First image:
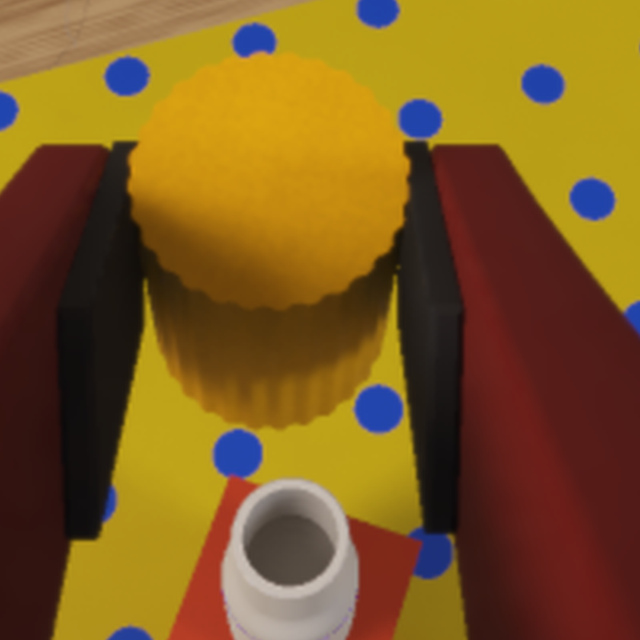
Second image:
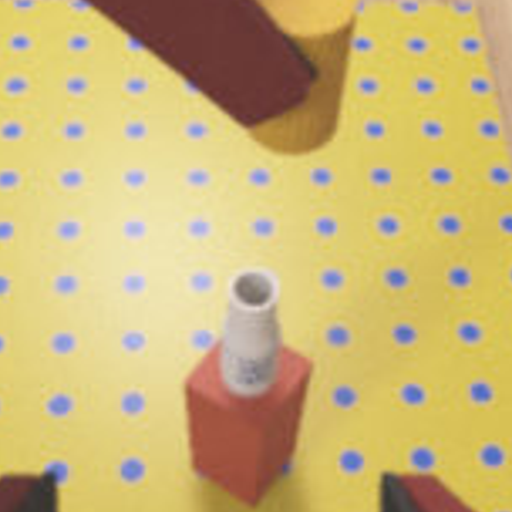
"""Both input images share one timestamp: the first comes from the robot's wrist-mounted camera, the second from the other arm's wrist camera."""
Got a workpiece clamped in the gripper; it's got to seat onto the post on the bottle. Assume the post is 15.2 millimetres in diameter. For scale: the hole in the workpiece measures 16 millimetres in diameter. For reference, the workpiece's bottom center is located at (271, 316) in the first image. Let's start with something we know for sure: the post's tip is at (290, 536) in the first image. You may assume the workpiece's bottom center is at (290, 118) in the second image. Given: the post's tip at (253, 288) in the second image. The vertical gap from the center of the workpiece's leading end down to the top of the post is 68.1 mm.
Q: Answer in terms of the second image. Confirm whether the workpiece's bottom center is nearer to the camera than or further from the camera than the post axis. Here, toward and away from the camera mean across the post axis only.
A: further
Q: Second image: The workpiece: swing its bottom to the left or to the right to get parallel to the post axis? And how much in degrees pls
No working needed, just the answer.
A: 0°
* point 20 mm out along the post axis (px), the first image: (290, 499)
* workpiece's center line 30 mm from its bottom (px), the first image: (270, 184)
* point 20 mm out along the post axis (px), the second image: (256, 248)
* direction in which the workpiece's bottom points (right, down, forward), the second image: [-0.06, 0.42, 0.91]
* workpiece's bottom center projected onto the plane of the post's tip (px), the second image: (273, 288)
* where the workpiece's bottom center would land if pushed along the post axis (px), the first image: (277, 492)
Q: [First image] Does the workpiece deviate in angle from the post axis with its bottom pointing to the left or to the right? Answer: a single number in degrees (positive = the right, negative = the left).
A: 0
